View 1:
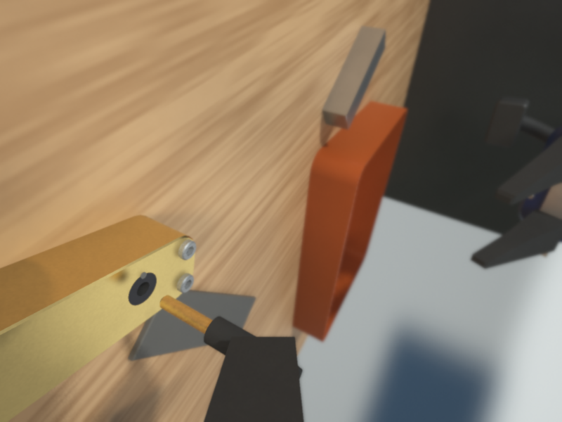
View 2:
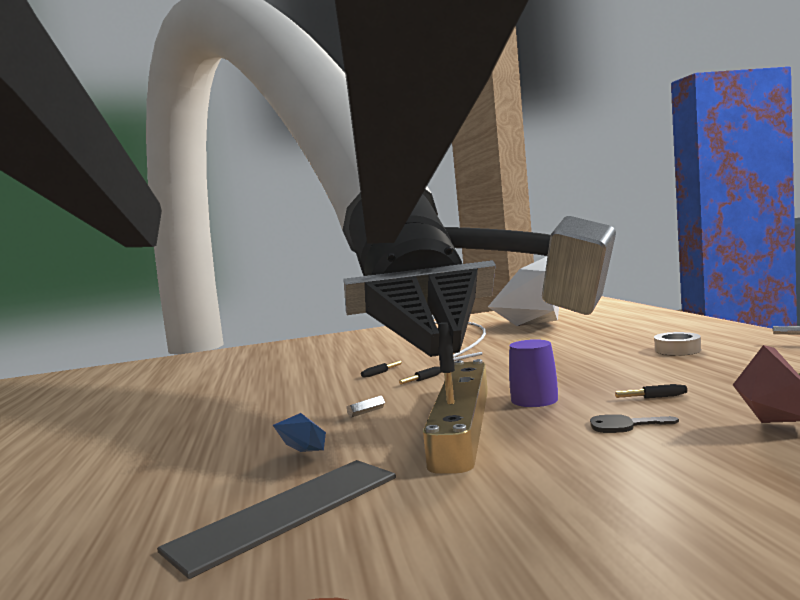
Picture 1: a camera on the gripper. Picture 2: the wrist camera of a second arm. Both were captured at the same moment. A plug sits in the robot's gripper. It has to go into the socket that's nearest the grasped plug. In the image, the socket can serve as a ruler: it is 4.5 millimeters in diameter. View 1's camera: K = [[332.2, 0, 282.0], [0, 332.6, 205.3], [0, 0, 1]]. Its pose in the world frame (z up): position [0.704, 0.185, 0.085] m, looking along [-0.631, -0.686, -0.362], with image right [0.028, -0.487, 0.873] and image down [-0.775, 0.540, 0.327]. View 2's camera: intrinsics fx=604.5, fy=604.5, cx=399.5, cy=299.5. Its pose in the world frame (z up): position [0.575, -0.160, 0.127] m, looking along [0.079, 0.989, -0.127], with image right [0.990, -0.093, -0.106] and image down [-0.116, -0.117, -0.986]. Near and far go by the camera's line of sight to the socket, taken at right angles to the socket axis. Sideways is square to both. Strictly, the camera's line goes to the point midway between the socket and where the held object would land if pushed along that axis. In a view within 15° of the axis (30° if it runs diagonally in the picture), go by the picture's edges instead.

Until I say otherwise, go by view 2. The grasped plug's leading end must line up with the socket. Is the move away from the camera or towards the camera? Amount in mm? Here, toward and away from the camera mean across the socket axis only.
0.0 mm
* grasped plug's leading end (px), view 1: (163, 300)
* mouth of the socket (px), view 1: (143, 288)
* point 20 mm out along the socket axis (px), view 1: (195, 319)
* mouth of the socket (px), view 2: (452, 418)
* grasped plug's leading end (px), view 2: (450, 403)
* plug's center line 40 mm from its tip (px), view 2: (443, 330)
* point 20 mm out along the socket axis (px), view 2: (448, 382)
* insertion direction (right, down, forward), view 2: [0.11, 0.99, 0.13]
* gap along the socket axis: 8.2 mm
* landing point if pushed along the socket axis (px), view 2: (452, 418)
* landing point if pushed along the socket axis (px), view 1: (143, 288)
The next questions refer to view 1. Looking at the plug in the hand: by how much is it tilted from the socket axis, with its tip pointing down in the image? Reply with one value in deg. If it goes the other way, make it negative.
0
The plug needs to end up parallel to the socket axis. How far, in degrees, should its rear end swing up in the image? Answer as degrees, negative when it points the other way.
0
